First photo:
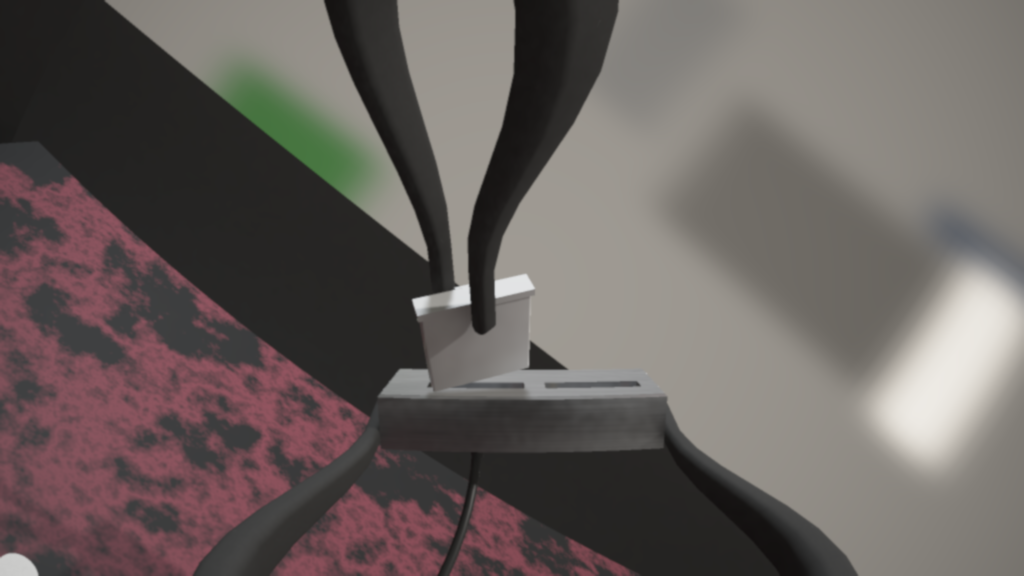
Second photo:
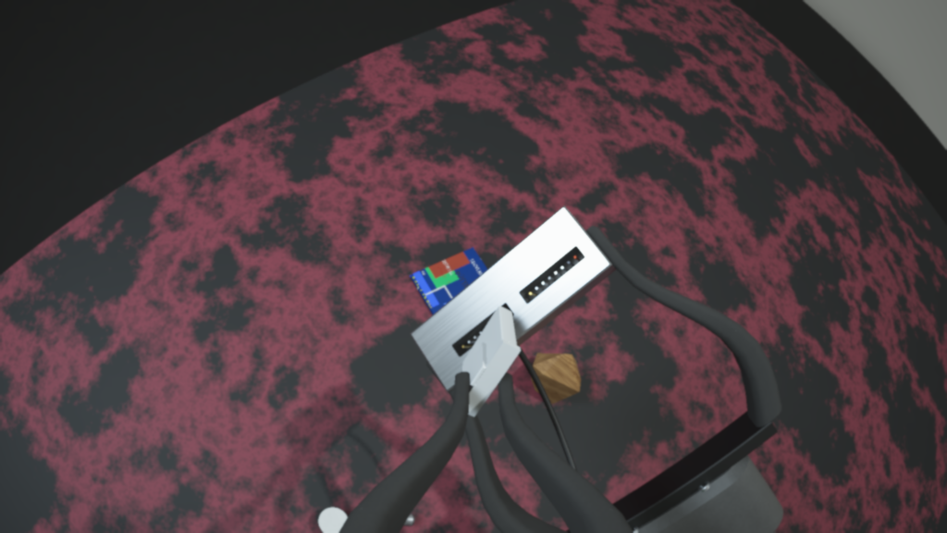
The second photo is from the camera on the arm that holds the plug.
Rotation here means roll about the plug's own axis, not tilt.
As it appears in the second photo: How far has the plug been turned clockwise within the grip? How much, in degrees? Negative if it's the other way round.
28.4
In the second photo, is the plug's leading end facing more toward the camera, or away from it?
away
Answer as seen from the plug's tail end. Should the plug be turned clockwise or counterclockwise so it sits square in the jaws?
counterclockwise
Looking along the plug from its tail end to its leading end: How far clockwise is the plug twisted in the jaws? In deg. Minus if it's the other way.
28.4
